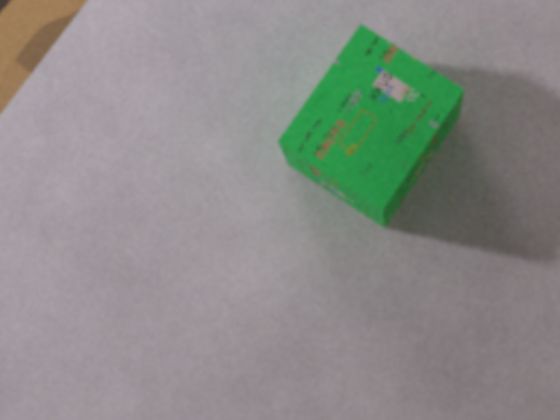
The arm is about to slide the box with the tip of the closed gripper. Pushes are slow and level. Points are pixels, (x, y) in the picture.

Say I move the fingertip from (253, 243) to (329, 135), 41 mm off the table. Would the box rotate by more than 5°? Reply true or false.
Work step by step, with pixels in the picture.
In the picture, it goes mostly up.
The center of mass is at (373, 128). Projected to the push's height, it's at (372, 119).
The push's line passes left of the center of mass.
Pushing up, left of the center of mass, turns it clockwise.
Answer: true
